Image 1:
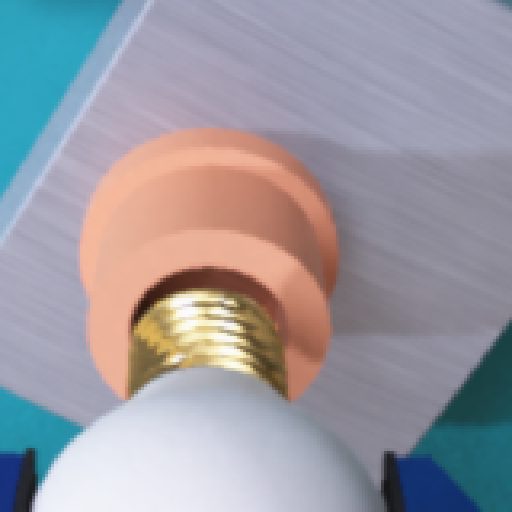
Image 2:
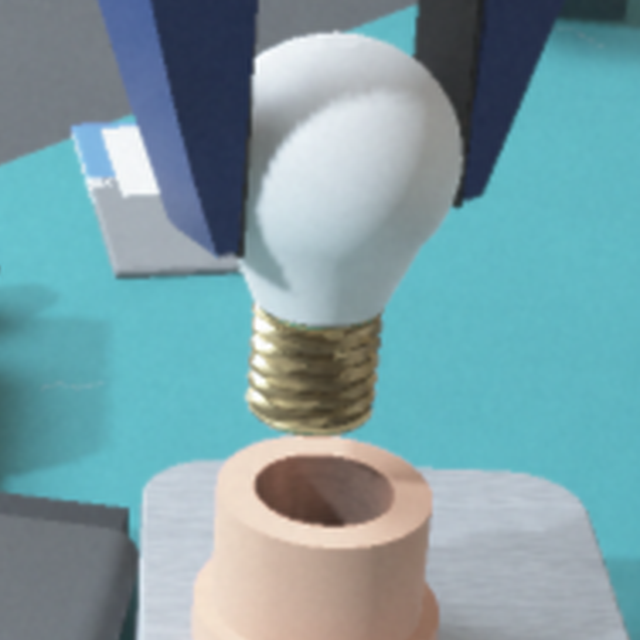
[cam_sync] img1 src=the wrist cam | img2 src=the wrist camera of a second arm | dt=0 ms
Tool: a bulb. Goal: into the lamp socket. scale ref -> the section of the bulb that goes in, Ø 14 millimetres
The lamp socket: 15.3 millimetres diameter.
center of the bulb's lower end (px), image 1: (206, 349)
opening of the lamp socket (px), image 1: (208, 333)
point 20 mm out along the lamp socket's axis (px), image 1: (208, 450)
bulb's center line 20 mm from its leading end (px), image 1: (208, 477)
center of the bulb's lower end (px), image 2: (309, 408)
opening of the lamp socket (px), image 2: (323, 489)
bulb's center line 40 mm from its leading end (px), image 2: (338, 68)
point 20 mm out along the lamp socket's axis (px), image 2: (336, 331)
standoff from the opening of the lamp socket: 8.7 mm
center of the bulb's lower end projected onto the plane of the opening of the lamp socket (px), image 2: (304, 474)
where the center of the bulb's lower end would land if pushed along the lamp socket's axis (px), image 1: (207, 302)
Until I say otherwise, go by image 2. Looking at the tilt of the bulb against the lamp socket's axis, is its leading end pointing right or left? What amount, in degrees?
left, 0.5°
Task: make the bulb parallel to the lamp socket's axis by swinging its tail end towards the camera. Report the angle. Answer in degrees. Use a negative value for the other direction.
0.3
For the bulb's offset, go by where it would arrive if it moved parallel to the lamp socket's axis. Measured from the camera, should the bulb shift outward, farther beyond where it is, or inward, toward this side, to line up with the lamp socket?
Inward
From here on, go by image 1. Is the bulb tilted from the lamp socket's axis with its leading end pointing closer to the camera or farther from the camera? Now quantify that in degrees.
0.0°
